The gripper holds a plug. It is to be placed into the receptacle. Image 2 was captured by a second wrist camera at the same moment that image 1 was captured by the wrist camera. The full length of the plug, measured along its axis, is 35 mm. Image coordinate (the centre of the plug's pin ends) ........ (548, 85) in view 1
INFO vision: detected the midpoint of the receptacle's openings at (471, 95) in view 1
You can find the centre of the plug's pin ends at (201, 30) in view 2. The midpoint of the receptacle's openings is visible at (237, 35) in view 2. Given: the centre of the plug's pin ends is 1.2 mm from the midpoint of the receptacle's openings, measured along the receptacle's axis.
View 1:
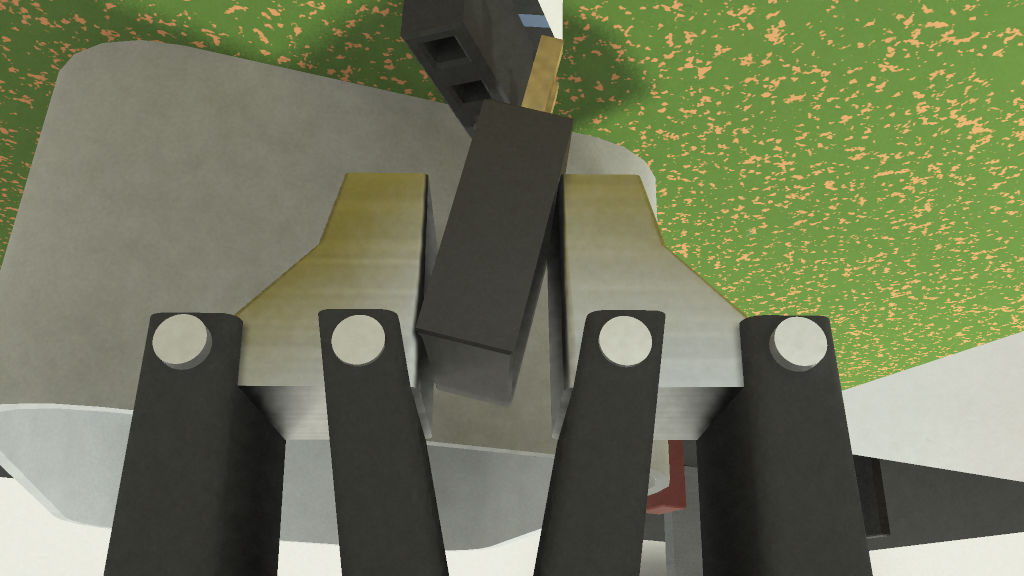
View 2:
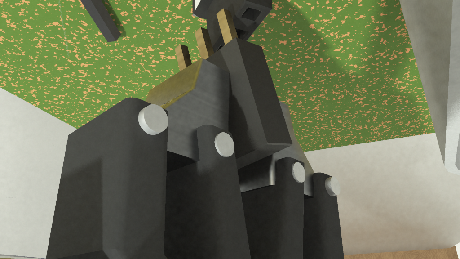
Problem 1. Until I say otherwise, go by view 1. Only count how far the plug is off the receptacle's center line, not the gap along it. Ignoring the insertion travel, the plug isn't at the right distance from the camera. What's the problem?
It's too close to the camera.

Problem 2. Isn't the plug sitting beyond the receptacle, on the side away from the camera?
No

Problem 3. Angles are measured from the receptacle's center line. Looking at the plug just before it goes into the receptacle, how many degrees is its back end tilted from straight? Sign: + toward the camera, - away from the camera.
-5°

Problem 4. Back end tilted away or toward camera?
away

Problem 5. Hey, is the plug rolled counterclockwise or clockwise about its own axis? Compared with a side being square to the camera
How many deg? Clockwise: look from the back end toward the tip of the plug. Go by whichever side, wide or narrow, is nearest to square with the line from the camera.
Counterclockwise, 5°

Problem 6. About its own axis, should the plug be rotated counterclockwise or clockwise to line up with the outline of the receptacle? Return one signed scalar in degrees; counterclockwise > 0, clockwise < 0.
21

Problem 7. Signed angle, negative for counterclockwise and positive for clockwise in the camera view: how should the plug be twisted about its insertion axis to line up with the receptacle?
-21°

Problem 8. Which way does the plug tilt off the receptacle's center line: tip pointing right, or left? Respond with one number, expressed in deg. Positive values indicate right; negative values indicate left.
13

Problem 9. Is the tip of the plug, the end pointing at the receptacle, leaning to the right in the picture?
Yes
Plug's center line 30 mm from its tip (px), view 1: (481, 328)
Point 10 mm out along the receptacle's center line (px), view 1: (467, 166)
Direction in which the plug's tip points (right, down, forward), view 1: [0.25, -0.92, 0.31]
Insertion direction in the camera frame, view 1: [0.03, -0.92, 0.40]
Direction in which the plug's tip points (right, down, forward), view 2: [-0.25, -0.92, 0.30]
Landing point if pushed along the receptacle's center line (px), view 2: (201, 27)
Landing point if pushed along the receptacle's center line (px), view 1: (548, 76)

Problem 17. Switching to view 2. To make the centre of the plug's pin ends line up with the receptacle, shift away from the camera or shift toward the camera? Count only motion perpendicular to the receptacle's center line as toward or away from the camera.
Away

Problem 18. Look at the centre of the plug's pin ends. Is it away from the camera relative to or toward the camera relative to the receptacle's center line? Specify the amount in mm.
Toward, 3.6 mm

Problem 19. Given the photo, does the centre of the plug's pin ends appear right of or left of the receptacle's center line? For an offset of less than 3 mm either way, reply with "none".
Left

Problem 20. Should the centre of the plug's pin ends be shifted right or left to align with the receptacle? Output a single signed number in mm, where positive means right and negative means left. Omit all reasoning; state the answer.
9.1
